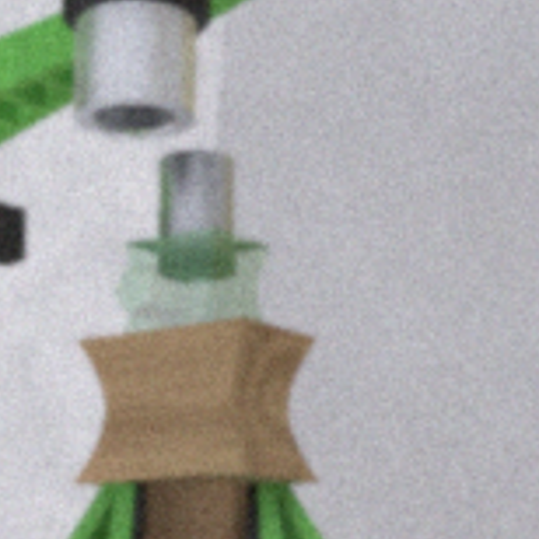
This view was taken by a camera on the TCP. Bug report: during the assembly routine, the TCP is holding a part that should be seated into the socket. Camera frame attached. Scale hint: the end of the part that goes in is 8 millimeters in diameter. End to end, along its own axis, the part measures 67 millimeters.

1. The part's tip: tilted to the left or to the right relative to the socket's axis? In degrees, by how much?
0.0°
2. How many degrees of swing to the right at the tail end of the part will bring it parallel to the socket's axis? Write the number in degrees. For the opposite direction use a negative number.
0.0
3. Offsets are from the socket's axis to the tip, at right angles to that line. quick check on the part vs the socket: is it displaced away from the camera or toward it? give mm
away from the camera, 6.6 mm
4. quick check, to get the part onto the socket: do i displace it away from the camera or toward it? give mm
toward the camera, 6.6 mm
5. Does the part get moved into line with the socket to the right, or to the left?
left
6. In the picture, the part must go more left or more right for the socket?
More left
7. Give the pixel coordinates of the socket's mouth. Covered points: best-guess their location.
(135, 119)
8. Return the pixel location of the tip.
(196, 160)
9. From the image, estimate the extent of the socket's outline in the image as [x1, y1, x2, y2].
[93, 105, 176, 133]
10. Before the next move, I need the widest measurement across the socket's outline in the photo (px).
83 px
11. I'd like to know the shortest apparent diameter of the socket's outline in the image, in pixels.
28 px
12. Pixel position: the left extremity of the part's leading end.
(158, 160)
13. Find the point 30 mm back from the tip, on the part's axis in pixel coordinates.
(196, 449)
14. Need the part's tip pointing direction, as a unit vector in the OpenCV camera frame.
[0.00, -0.97, 0.24]
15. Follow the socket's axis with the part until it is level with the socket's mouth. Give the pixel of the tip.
(197, 141)
